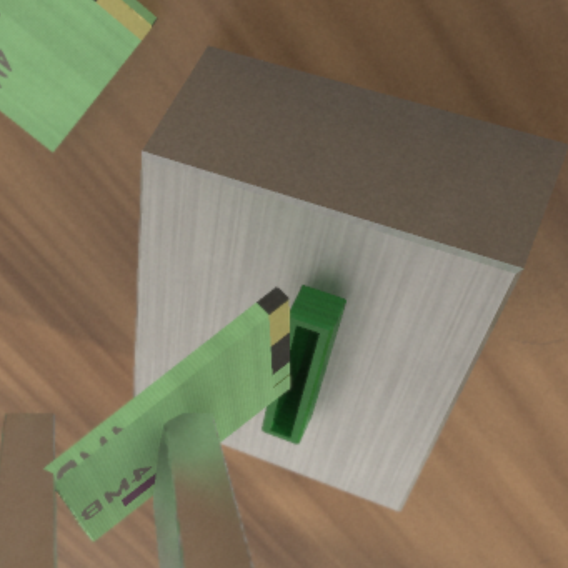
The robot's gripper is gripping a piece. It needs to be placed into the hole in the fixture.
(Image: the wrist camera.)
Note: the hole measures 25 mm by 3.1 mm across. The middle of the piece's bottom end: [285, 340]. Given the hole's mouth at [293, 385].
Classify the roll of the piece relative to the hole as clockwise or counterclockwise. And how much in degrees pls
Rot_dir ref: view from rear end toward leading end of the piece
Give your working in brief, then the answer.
Across its leading end, its midline runs from [279, 334] to [291, 346]
Matched to the hole, that would run from [279, 334] to [291, 346]
So it's rolled about 0°
So: 0 degrees
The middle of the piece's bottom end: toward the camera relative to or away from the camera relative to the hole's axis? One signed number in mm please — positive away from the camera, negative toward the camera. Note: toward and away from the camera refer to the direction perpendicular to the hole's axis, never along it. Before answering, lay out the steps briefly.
Leading end at [285, 340], hole at [293, 385]
Gap along the axis ≈ 9.4 mm
Pushed straight in, it lands at [312, 284]
Its miss has a component of 100.6 px toward the camera
Scale that way ≈ 4.9 px/mm
Offset = 100.6 / 4.9 = 20.5 mm
So: -20.5
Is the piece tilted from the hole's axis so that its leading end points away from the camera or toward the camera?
toward
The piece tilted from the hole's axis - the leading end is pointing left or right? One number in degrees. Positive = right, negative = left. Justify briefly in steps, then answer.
Leading end at [285, 340]
30 mm back along its center line: [83, 498]
If it were straight, that would be at [183, 549]
The difference has a component of 118.9 px left
At about 9.05 px/mm, that's 118.9 / 9.05 = 13.1 mm
Its rear end leans asin(13.1 / 30) = 26° that way, so its leading end points right
So: 26
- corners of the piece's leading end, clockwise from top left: [277, 285], [290, 298], [291, 387], [280, 375]
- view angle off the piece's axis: 74 degrees
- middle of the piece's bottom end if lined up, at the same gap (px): [268, 438]
